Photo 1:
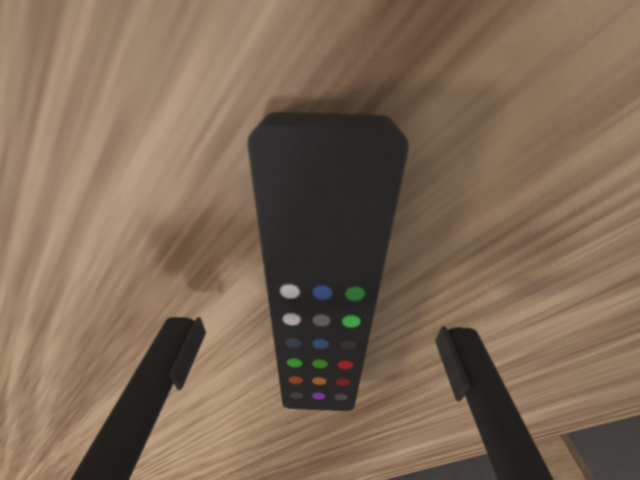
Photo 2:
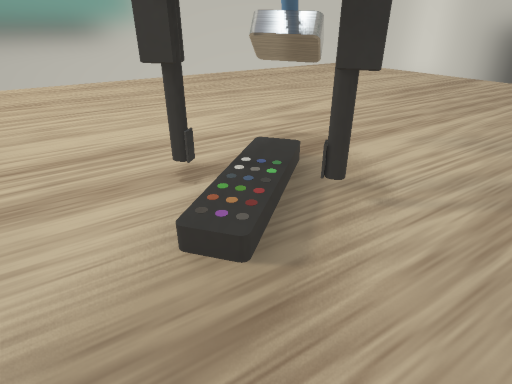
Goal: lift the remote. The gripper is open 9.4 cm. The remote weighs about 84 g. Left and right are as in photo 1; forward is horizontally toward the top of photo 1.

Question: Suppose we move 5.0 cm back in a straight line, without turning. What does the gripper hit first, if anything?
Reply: Nothing
